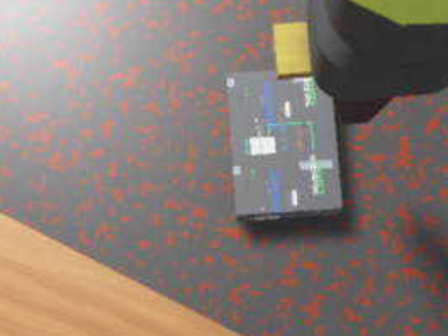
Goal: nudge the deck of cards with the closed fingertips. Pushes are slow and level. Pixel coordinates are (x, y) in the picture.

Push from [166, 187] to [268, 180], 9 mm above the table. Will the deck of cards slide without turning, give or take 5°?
No.
